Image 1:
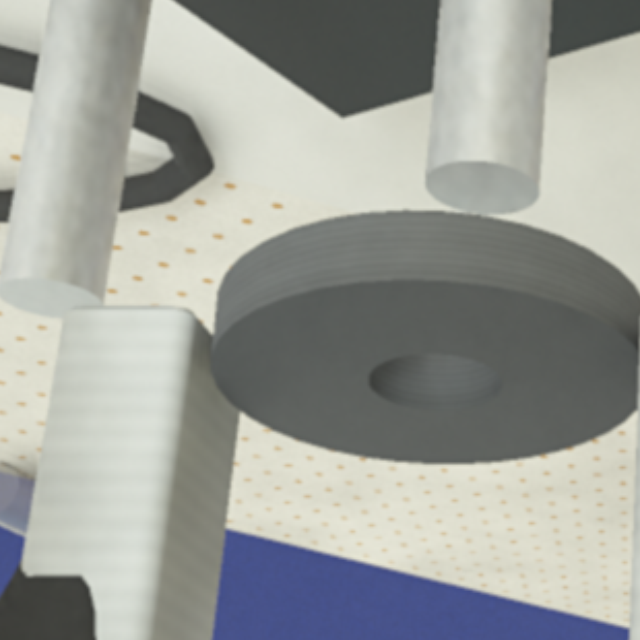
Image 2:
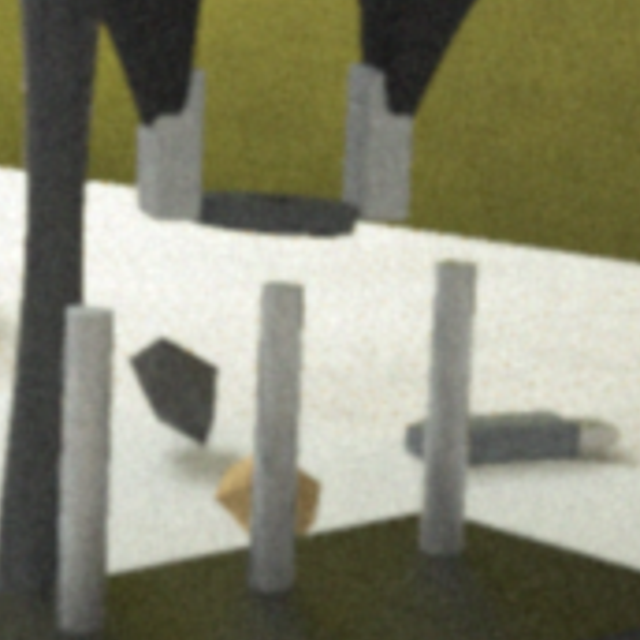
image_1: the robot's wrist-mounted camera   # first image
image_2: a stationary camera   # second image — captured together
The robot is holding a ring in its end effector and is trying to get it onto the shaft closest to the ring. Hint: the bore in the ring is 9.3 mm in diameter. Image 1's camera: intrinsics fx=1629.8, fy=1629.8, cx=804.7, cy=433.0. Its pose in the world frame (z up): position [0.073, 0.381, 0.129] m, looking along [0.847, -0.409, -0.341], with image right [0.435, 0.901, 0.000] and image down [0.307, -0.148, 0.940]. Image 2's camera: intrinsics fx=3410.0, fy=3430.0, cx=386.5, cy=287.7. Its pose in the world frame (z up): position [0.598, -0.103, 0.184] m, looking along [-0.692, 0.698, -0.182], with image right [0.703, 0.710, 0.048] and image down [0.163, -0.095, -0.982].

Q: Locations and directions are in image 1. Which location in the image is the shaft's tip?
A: (482, 188)
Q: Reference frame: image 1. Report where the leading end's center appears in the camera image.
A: (438, 317)
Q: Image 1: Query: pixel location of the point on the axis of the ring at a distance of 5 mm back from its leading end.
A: (436, 380)
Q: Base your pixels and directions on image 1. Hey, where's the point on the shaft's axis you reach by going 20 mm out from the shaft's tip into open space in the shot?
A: (463, 444)
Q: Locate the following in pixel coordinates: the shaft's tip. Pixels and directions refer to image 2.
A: (283, 285)
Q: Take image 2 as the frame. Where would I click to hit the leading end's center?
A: (272, 228)
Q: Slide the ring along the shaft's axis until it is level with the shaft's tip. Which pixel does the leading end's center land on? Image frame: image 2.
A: (270, 285)
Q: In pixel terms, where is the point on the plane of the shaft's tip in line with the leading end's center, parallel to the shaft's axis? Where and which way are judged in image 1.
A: (449, 189)
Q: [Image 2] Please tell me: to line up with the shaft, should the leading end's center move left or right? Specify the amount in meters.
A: 0.0023 m right
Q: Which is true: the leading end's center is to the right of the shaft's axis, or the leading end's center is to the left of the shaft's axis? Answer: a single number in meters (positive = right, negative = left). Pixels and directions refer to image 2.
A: -0.0023
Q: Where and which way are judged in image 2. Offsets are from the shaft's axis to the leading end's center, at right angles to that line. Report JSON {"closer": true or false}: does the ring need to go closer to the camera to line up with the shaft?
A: {"closer": false}
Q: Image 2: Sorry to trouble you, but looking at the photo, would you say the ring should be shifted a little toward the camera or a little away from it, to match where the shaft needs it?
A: away
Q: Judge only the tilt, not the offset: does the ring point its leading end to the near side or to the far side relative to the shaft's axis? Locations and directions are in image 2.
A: near side
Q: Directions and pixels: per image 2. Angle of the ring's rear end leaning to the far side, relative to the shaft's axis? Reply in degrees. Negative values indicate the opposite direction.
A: 4
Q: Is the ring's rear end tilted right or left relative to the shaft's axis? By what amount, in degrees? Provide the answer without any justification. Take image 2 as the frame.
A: 2° right
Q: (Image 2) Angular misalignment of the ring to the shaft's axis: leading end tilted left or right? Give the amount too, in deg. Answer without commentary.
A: 2° left
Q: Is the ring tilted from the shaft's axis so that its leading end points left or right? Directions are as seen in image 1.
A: left
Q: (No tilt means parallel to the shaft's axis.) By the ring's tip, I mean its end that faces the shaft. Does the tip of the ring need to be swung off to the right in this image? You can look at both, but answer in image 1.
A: Yes.
